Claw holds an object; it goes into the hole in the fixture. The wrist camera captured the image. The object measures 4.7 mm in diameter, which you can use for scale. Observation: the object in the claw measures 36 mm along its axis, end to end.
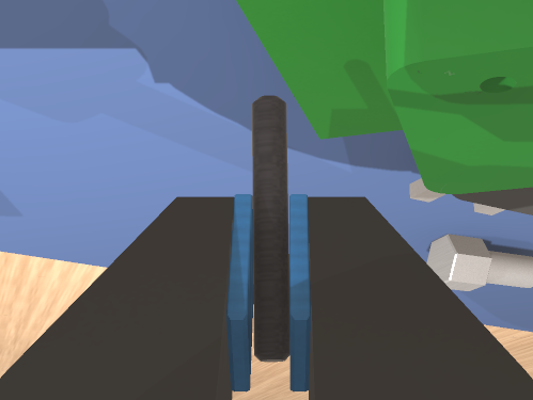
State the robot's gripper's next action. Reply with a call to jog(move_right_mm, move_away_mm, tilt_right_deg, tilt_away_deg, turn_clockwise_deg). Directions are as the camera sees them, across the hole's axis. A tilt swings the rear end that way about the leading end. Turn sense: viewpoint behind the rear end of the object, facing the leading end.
jog(31.4, 5.0, 0, -4, 0)
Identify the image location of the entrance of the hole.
(497, 84)
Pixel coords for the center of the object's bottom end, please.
(269, 99)
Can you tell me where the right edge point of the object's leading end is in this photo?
(280, 98)
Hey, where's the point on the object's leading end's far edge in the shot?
(270, 103)
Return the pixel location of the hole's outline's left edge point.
(479, 85)
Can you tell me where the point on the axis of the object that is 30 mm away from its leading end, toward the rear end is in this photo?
(272, 317)
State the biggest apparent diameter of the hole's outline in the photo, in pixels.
36 px
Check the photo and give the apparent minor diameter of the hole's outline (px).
16 px
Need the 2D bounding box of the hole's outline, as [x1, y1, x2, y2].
[479, 76, 516, 92]
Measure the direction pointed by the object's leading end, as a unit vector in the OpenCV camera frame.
[-0.02, -0.97, 0.23]
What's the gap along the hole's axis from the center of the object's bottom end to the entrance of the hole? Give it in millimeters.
3 mm
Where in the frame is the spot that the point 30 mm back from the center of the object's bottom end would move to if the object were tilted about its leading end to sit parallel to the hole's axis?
(269, 314)
